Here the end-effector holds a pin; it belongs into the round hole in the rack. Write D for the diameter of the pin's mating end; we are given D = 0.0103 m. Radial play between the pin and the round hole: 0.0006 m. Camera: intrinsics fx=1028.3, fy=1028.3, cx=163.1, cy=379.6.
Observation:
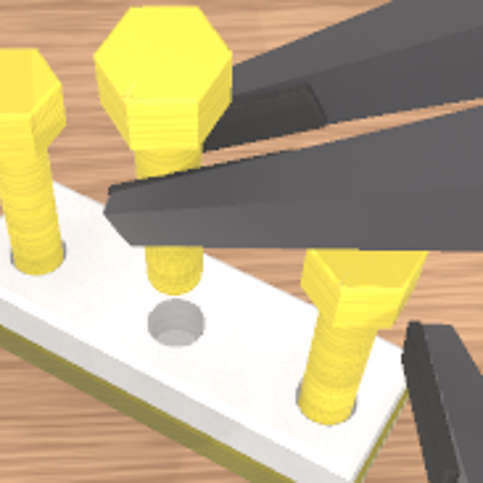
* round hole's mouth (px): (176, 321)
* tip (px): (174, 270)
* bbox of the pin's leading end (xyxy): [147, 246, 202, 295]
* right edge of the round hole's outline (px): (205, 321)
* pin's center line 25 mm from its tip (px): (170, 196)
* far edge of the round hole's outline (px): (176, 297)
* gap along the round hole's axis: 16.6 mm
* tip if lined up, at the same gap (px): (176, 272)
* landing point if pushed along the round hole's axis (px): (174, 319)
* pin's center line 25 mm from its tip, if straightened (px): (175, 181)
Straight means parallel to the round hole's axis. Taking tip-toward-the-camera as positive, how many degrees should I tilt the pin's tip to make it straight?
7 degrees
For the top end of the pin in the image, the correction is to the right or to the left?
right
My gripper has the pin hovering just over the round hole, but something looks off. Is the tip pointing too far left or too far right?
Too far right.
